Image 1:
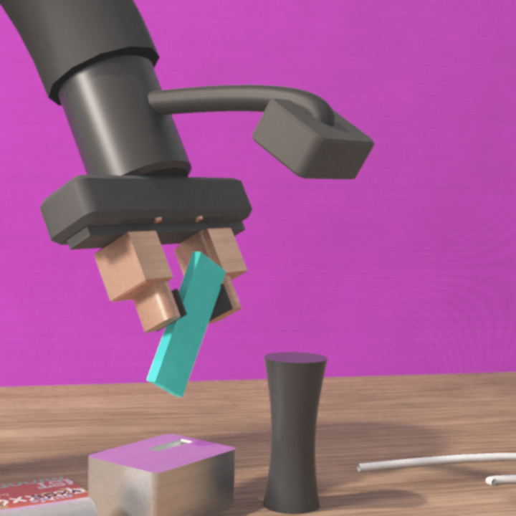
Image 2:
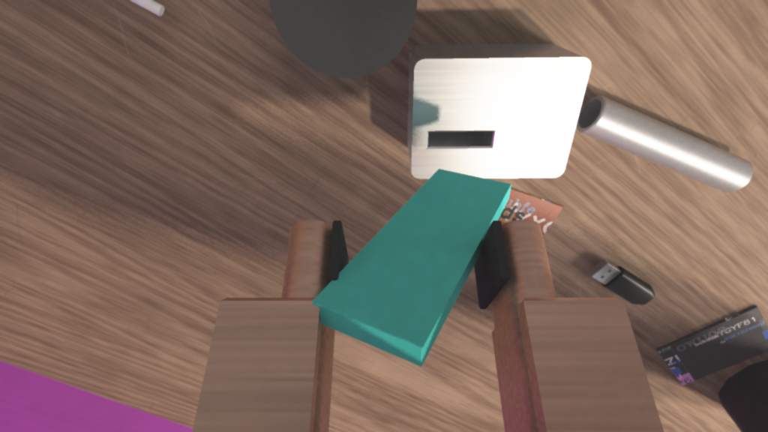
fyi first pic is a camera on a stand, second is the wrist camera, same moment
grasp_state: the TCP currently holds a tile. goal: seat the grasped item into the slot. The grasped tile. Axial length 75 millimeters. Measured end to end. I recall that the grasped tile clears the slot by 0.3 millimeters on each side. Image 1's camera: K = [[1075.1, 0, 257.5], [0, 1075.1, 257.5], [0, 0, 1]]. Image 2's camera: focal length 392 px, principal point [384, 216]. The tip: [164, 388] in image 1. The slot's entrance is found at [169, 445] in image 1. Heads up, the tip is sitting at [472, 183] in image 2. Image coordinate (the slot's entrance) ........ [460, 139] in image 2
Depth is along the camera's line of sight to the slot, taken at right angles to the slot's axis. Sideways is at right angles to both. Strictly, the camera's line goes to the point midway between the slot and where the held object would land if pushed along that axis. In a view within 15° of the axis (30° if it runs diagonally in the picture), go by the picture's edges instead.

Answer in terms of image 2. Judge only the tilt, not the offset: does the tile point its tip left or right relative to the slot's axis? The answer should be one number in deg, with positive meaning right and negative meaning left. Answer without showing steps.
24

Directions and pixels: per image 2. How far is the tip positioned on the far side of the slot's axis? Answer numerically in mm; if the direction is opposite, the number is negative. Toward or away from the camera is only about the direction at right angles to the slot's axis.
3.9

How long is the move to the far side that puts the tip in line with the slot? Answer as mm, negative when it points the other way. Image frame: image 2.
-3.9

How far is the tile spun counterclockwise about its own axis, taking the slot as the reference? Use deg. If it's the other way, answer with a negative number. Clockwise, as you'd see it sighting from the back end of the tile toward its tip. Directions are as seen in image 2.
-1

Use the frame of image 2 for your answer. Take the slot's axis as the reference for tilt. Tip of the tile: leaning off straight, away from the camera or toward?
Away

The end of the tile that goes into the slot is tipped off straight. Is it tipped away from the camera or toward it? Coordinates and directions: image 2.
away

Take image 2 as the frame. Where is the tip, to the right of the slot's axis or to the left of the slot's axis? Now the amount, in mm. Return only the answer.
left, 2.1 mm

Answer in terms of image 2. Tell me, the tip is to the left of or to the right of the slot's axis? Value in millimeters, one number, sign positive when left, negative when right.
2.1
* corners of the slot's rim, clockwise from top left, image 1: [148, 448], [181, 439], [190, 441], [158, 450]
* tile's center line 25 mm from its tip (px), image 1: [180, 345]
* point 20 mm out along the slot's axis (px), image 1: [170, 408]
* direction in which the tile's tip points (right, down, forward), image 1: [-0.31, 0.90, -0.30]
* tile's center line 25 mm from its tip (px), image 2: [448, 217]
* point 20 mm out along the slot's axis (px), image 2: [469, 160]
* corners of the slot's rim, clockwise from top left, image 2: [428, 132], [493, 131], [491, 146], [427, 147]
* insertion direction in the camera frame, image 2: [0.00, -0.53, 0.85]
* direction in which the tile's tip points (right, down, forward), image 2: [0.46, -0.47, 0.75]
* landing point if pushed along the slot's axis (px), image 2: [459, 150]
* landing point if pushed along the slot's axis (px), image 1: [163, 443]

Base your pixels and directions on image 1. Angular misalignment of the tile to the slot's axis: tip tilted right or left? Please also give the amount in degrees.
left, 18°
